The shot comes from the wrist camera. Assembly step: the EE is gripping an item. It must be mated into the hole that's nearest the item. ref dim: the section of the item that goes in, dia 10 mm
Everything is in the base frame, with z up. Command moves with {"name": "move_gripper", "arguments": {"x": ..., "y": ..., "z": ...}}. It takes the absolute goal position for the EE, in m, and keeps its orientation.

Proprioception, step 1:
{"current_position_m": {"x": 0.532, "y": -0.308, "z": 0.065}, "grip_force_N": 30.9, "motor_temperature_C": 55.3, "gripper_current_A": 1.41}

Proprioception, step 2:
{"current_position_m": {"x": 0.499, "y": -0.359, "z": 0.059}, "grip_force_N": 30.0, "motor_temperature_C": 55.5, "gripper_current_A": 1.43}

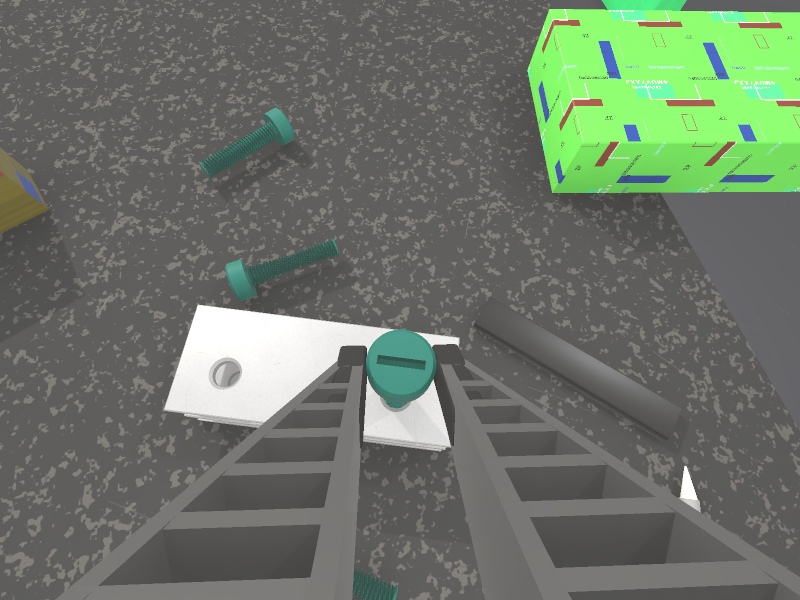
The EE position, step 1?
{"x": 0.532, "y": -0.308, "z": 0.065}
